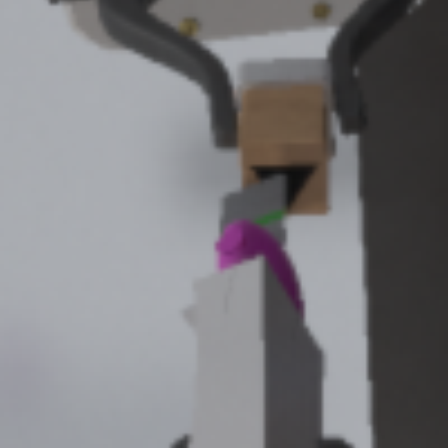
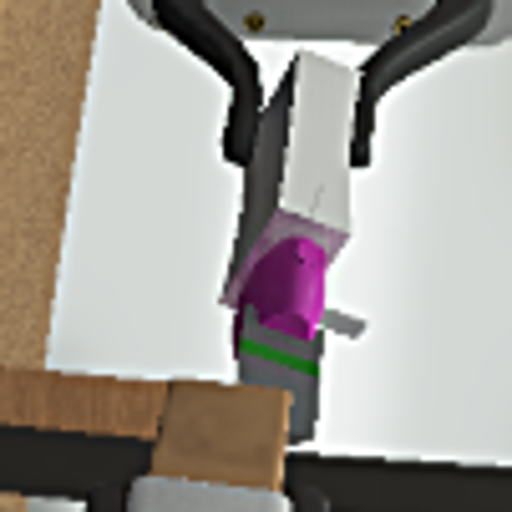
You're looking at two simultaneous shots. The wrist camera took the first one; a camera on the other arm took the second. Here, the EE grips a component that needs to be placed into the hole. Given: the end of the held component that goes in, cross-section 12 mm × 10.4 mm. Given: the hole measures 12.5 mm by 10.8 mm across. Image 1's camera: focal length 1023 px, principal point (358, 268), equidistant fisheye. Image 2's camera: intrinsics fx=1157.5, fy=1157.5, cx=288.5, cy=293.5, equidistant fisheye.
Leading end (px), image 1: (261, 198)
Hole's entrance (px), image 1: (285, 181)
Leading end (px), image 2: (263, 439)
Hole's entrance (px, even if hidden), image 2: (228, 424)
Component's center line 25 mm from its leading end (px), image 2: (279, 298)
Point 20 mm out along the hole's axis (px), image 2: (247, 314)
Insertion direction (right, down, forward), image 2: [-0.10, 0.69, -0.72]
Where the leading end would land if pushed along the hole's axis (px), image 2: (262, 444)
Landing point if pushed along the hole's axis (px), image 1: (261, 195)
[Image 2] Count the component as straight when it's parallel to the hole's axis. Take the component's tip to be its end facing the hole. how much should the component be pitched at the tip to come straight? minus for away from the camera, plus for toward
+3°
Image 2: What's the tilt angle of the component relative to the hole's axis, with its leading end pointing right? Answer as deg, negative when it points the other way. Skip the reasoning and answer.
1
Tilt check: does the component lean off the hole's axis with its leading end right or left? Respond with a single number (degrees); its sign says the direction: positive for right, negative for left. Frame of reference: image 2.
1
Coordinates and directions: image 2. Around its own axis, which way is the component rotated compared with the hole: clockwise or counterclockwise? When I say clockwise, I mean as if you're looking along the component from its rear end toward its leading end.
Counterclockwise
